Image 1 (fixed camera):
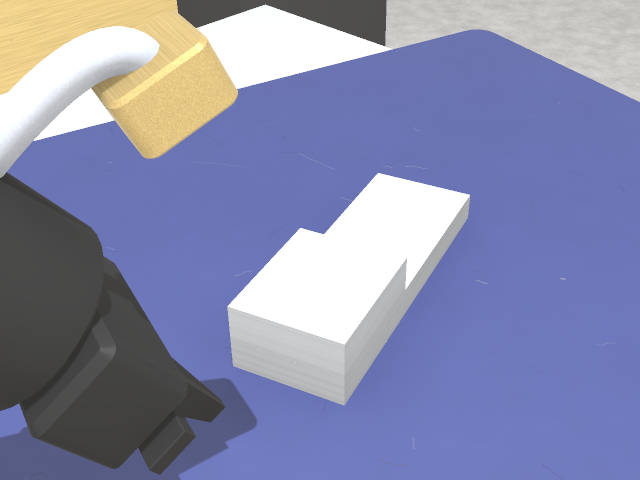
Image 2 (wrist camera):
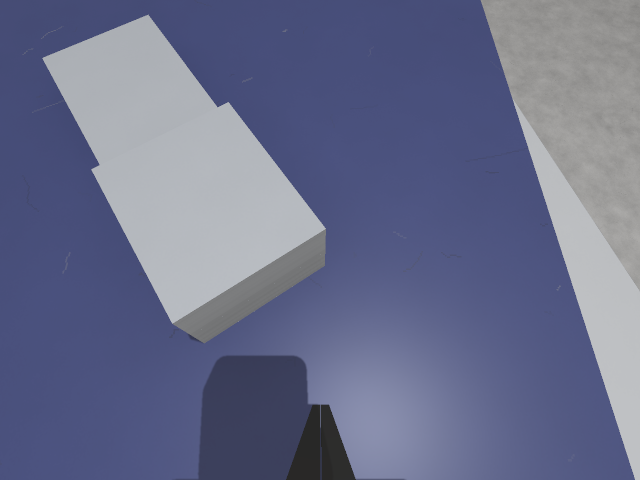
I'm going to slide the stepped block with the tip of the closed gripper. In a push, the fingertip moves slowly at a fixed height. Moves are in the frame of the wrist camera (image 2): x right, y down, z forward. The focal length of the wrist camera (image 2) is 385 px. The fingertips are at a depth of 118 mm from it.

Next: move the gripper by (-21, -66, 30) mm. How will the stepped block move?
It slides, and turns counterclockwise by about 10° (seen from above).

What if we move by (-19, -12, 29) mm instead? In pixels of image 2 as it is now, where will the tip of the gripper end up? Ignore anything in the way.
(270, 348)

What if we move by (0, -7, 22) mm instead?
(320, 366)

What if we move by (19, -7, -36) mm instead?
(410, 459)
